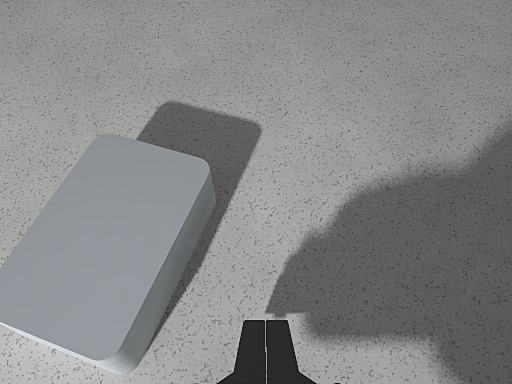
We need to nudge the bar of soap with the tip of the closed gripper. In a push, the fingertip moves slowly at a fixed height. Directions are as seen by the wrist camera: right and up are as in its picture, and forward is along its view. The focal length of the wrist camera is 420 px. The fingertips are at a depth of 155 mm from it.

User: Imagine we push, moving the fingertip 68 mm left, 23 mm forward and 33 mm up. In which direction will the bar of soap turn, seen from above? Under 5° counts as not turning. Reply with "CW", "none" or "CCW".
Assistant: none

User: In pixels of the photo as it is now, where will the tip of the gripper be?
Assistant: (104, 234)

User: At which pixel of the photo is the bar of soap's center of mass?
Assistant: (114, 243)

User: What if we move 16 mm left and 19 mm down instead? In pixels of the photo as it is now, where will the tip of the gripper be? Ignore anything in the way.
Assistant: (221, 381)

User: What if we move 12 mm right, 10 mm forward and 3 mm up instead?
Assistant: (295, 315)
